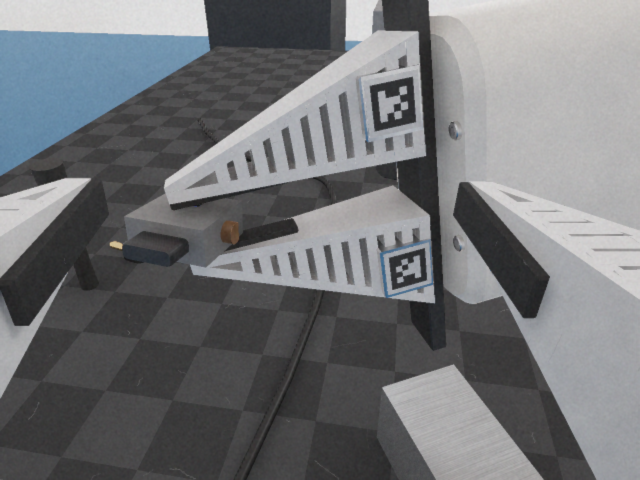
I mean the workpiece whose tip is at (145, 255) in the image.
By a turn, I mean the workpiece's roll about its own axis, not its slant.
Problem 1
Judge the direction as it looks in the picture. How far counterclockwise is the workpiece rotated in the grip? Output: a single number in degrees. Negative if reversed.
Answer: -10.8

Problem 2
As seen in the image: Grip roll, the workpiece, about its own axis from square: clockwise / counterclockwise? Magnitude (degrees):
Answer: Clockwise, 10.8 degrees

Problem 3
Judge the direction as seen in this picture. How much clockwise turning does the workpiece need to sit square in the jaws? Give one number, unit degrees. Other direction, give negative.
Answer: -10.8

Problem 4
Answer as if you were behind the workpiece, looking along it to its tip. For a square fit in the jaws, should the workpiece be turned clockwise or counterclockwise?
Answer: Clockwise
